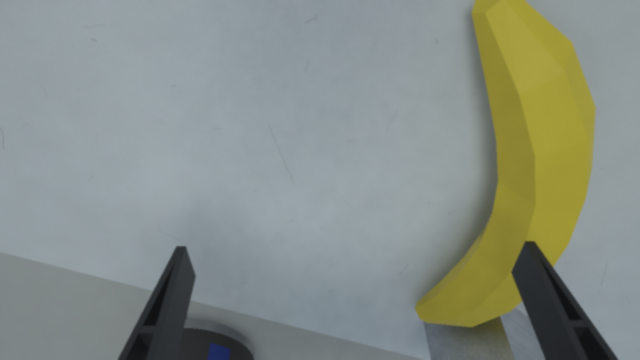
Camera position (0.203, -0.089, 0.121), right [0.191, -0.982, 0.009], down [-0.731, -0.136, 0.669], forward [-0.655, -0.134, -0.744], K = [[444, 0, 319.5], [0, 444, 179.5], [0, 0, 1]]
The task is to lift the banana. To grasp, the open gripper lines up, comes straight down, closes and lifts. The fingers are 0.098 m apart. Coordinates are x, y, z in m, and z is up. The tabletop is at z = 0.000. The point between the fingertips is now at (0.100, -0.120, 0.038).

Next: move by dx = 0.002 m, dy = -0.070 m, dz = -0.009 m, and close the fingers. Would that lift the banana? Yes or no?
No

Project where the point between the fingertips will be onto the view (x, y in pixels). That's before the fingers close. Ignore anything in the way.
(556, 256)

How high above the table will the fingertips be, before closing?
0.029 m

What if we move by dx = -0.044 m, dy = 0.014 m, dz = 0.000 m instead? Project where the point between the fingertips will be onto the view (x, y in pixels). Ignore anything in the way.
(288, 329)

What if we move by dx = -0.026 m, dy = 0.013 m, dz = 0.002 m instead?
(297, 307)

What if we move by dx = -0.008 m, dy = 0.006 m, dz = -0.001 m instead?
(328, 270)

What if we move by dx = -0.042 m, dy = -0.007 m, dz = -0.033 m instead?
(341, 259)

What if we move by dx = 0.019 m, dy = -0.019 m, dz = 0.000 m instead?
(435, 225)

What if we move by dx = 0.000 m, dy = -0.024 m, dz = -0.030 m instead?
(415, 199)

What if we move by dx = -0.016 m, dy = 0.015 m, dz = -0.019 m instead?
(297, 239)

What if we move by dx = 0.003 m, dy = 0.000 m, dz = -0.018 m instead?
(353, 208)
